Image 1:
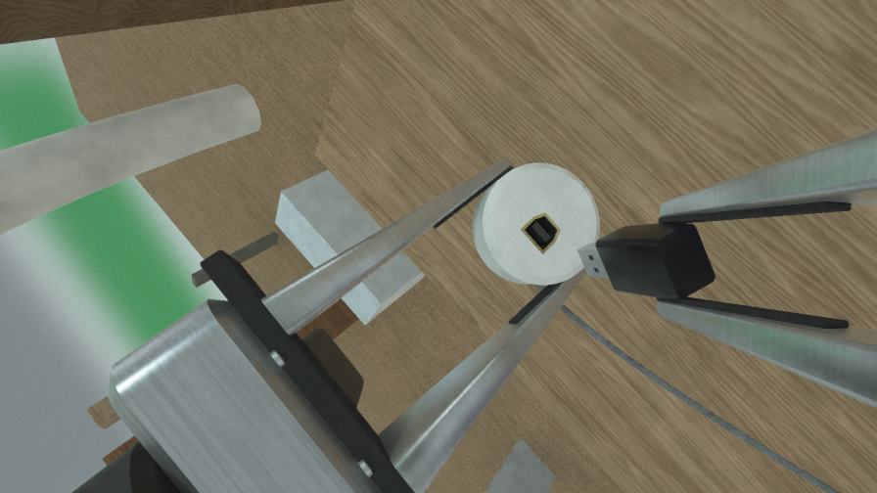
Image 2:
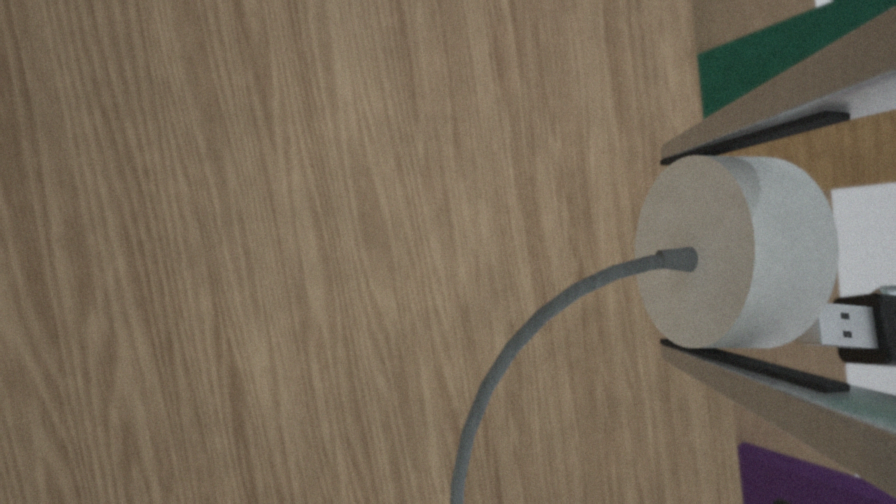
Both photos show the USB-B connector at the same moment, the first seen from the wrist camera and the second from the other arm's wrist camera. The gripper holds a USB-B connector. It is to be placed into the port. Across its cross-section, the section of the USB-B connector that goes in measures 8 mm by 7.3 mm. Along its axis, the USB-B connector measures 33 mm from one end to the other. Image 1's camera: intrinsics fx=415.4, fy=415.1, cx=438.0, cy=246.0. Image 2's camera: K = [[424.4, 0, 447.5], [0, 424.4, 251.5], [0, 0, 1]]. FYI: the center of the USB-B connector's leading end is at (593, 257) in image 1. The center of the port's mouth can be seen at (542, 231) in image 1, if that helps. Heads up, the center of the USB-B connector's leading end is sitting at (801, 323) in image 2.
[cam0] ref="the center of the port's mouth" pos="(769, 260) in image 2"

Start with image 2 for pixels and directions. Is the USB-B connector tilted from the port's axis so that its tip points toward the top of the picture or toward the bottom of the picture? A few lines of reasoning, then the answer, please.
Tip at (801, 323)
10 mm back along its center line: (848, 327)
If it were straight, that would be at (848, 323)
The difference has a component of 4.0 px toward the bottom of the picture
At about 4.98 px/mm, that's 4.0 / 4.98 = 0.8 mm
Its tail end leans asin(0.8 / 10) = 5° that way, so its tip points toward the top of the picture
Answer: up
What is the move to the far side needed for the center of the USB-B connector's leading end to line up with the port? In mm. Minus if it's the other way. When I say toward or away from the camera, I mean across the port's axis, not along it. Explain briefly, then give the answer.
Image 2: tip at (801, 323), port at (769, 260)
Image 1: tip at (593, 257), port at (542, 231)
Let g be the gap along the axis, d the offset away from image 2's camera, and s the offset downward in image 2
s ≈ 12.4 mm
In image 2 it looks 5.3 mm out along the axis: 0.76 g - 0.65 d + 0.05 s = 5.3
In image 1 it looks 11.2 mm out along the axis: 0.39 g + 0.87 d + 0.29 s = 11.2
Solving: g = 9.9 mm, d = 4.3 mm
Answer: -4.3
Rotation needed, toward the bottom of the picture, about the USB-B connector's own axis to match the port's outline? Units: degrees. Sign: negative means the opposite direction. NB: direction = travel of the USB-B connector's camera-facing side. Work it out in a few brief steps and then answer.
Across its tip, its midline runs from (799, 304) to (804, 344)
Matched to the port, that would run from (805, 304) to (798, 343)
So it's rolled about 18° toward the top of the picture
Answer: 18
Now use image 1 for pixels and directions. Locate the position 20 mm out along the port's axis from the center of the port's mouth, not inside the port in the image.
(574, 223)
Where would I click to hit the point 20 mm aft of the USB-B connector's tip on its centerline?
(642, 259)
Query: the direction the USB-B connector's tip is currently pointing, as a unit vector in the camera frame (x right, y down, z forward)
[-0.19, 0.00, 0.98]
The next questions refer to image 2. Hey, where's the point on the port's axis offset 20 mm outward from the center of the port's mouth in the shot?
(866, 261)
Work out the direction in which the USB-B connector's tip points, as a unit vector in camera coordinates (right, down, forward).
[-0.99, -0.09, -0.06]
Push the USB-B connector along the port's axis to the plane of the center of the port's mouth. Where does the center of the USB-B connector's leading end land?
(755, 323)
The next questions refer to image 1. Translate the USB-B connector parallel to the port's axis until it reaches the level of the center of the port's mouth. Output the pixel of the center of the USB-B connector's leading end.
(576, 258)
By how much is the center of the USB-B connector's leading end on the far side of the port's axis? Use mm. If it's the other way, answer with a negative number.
9.0
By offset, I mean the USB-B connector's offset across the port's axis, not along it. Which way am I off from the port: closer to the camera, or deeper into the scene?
Deeper into the scene.
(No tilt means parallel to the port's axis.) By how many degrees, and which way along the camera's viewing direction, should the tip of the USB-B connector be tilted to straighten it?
2° away from the camera
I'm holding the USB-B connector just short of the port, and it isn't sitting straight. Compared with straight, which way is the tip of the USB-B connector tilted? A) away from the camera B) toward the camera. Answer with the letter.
B
